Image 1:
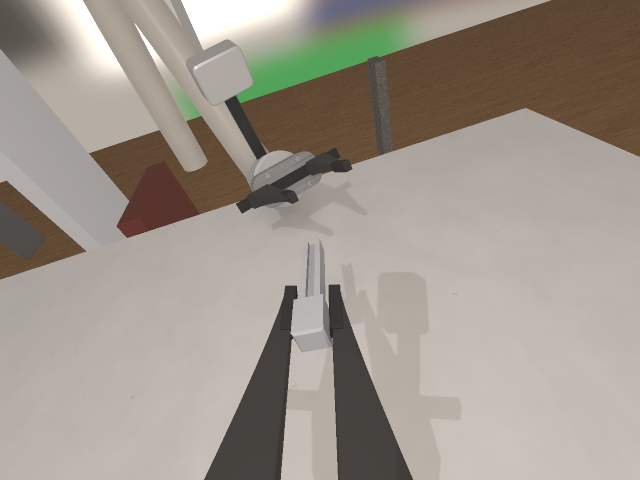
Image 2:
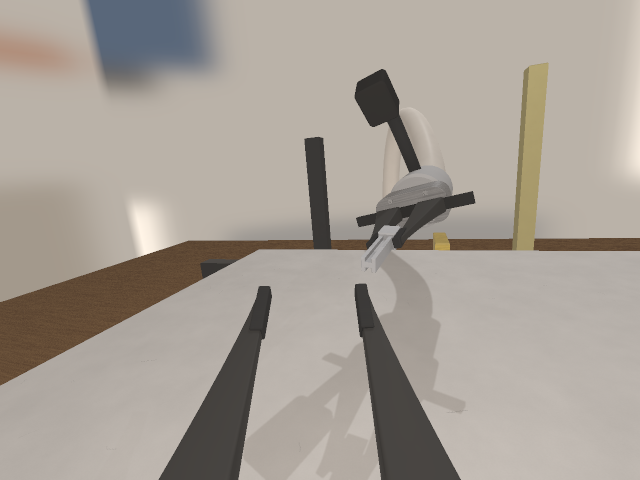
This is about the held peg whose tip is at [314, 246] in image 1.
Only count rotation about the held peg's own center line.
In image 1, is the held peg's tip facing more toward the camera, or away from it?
away
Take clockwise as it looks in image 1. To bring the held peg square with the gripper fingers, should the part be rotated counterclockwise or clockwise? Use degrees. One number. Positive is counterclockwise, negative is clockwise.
-15
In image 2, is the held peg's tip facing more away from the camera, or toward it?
toward
